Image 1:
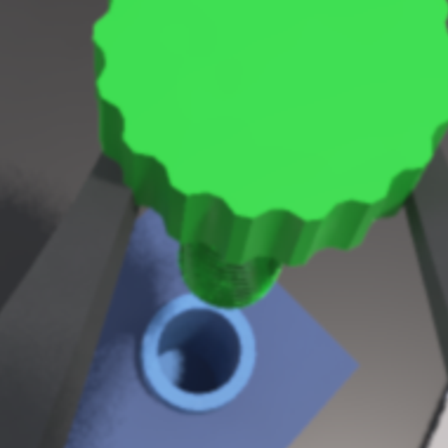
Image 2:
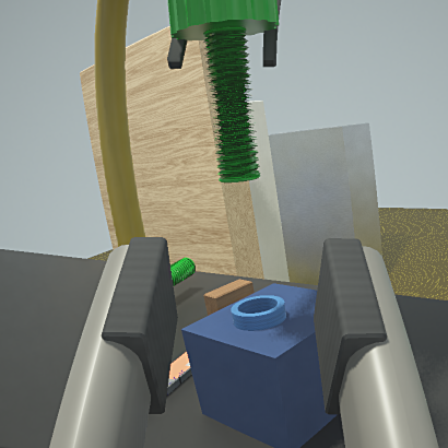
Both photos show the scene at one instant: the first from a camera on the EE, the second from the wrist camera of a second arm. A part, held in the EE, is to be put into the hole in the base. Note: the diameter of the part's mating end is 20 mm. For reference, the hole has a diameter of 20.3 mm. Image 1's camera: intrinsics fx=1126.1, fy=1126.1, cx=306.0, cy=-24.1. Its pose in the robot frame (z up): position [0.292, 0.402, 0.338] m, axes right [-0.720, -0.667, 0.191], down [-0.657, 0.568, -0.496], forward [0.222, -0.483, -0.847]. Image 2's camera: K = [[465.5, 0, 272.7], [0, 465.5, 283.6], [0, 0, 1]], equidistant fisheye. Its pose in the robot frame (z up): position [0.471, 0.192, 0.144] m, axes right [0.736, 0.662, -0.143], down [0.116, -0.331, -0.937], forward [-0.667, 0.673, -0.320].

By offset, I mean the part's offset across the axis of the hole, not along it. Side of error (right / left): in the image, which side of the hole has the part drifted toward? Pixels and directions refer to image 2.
Right

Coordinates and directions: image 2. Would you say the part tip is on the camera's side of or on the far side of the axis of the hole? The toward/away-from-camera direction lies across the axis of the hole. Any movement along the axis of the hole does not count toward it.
Camera's side

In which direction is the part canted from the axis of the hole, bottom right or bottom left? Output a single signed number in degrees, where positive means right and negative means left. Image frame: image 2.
-3

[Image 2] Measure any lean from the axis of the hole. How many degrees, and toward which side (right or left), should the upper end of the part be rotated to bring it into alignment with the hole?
3° to the left

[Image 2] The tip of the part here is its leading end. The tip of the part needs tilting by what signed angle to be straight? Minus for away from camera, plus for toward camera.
+3°
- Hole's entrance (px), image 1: [199, 350]
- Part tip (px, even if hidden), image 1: [228, 260]
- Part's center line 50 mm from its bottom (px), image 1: [254, 155]
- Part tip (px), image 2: [239, 179]
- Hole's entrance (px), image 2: [257, 305]
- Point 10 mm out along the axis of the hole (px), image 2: [254, 286]
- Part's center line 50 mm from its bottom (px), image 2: [228, 70]
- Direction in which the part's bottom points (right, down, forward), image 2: [0.09, 0.93, 0.36]
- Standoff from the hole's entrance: 63.4 mm
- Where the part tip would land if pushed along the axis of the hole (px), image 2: [260, 307]
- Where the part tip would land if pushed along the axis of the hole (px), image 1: [193, 335]

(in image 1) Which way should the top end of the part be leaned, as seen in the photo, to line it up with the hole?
Right

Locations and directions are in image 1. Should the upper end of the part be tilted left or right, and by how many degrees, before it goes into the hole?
Right, 3 degrees
